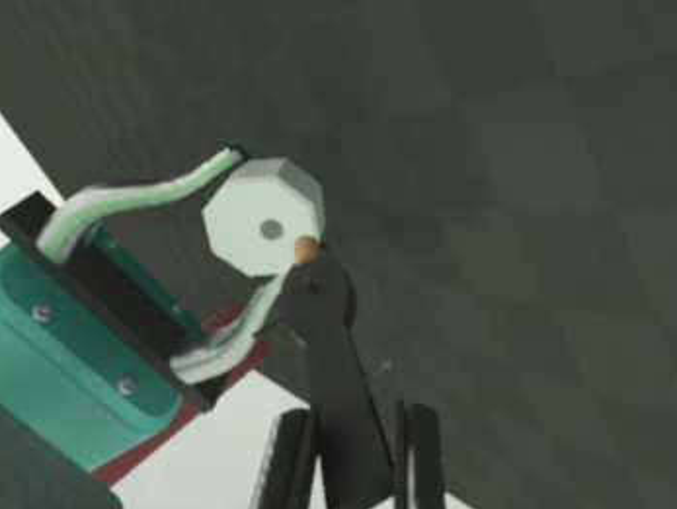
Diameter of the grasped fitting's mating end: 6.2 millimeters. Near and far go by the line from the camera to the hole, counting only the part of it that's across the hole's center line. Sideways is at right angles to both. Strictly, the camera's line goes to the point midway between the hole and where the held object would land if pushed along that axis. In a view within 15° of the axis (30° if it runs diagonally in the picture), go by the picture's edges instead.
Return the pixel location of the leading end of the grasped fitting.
[305, 245]
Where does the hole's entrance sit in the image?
[271, 230]
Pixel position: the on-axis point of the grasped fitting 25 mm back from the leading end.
[318, 300]
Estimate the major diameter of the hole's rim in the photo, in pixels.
24 px
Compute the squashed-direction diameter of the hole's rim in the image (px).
21 px
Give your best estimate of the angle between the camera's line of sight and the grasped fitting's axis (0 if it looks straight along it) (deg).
28.3°
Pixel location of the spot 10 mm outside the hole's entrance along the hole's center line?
[263, 246]
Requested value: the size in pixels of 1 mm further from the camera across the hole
3.0
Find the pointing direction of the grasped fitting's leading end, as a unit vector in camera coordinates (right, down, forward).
[-0.30, -0.35, 0.89]
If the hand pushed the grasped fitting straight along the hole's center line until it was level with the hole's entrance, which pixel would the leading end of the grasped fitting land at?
[319, 203]
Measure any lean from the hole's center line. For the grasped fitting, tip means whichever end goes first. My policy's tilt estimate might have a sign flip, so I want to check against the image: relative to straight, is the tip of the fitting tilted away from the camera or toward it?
The tip is tilted away from the camera.
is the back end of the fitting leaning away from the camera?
no
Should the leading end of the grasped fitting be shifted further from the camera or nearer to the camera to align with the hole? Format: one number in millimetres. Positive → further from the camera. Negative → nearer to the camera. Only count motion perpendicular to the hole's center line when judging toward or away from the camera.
13.4
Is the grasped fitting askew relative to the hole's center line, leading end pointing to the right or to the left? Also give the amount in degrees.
Left, 13.5°
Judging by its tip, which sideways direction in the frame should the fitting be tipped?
Right
